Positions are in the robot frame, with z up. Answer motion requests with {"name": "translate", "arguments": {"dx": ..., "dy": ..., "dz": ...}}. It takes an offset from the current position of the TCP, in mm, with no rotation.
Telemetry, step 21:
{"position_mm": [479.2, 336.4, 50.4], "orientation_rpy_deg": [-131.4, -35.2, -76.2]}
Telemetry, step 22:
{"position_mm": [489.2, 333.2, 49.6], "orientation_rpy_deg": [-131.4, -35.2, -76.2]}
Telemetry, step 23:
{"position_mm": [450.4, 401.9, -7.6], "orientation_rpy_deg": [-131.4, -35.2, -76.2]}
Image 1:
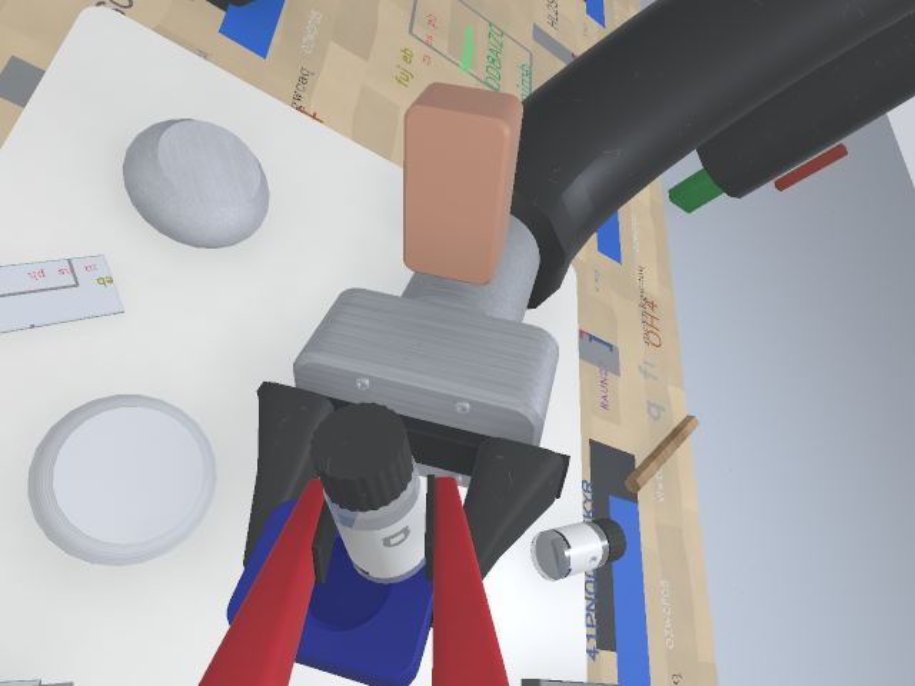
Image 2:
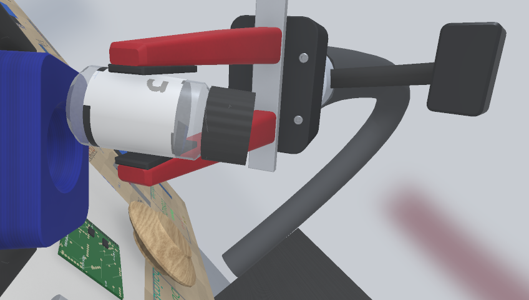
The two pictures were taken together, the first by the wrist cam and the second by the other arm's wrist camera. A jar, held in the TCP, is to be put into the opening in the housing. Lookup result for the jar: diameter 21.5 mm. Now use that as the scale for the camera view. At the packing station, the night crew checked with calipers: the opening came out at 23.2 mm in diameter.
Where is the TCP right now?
[450.4, 401.9, -7.6]
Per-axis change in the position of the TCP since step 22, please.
[-38.8, 68.7, -57.2]
